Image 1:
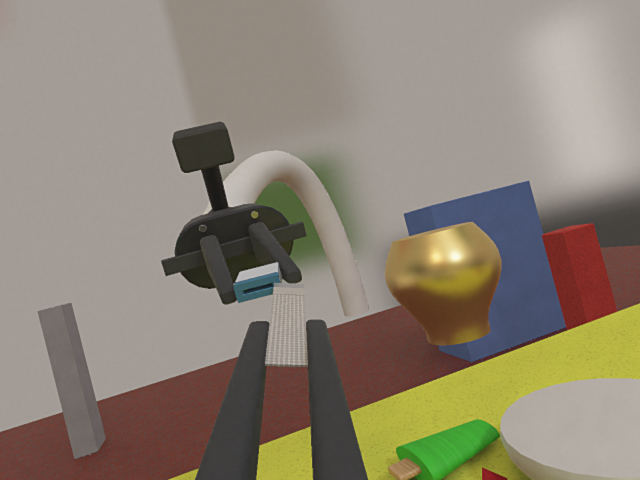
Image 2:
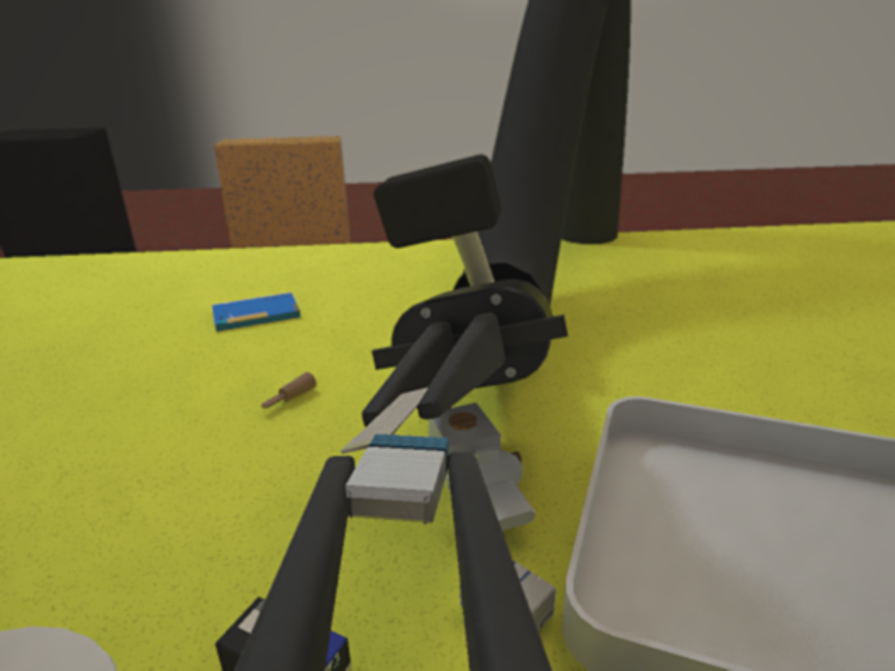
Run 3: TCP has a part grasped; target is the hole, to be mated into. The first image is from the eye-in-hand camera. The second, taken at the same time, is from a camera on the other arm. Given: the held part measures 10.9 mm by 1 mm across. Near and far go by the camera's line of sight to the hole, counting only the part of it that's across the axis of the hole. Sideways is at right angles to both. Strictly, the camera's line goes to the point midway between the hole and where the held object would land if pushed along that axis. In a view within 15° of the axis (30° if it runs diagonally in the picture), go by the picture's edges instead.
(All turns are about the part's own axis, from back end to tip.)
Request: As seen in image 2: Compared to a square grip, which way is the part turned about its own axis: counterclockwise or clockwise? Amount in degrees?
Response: Counterclockwise, 4°
